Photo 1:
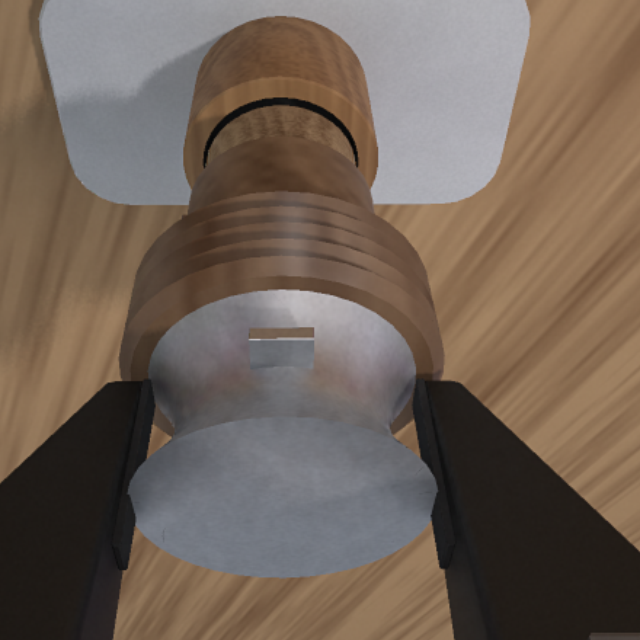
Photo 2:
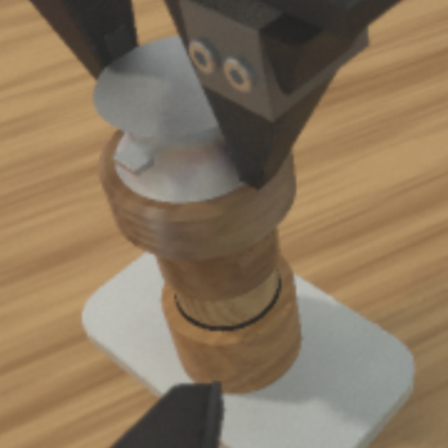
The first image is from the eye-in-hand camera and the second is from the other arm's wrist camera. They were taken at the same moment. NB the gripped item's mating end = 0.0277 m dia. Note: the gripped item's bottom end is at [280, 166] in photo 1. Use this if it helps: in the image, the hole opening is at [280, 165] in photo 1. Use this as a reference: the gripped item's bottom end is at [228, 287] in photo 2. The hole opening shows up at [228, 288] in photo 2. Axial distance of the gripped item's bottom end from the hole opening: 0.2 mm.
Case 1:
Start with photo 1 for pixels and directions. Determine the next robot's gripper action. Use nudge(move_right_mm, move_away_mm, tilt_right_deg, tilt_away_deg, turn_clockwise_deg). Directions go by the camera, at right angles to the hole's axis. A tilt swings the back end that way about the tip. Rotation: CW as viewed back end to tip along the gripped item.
nudge(0.0, 0.0, 0, 0, 0)

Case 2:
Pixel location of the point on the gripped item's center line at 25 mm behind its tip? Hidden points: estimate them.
[281, 256]

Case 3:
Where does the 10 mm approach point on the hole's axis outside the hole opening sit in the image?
[280, 198]

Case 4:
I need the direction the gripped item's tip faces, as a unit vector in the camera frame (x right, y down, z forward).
[-0.01, -0.65, 0.76]

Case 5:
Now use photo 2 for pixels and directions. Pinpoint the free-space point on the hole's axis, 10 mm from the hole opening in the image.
[222, 264]

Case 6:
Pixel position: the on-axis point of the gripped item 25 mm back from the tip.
[213, 224]

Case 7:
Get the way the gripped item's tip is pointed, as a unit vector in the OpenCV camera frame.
[0.04, 0.69, 0.72]

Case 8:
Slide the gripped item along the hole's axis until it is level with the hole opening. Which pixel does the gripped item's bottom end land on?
[228, 288]

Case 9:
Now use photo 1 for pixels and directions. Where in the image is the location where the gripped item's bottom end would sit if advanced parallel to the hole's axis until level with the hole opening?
[280, 165]
